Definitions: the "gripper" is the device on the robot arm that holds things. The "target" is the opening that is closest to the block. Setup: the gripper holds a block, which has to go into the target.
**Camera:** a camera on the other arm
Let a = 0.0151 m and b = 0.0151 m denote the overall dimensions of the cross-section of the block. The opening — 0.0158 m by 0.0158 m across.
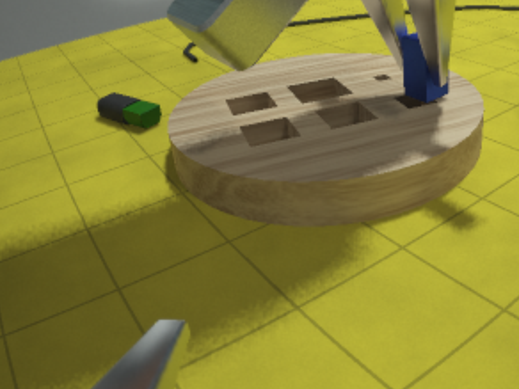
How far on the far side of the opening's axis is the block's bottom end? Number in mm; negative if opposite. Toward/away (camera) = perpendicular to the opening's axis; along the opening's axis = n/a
2.2

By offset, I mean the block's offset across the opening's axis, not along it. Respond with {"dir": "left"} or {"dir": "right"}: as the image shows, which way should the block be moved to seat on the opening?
{"dir": "left"}

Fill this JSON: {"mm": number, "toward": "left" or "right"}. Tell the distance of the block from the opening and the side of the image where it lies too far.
{"mm": 5.3, "toward": "right"}

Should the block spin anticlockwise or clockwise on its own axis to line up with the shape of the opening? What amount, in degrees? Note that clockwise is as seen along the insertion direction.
15° clockwise
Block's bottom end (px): x=426, y=94
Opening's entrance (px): x=415, y=99
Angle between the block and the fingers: 15°
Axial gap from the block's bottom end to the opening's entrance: 1.8 mm
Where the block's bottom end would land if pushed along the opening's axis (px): x=426, y=98
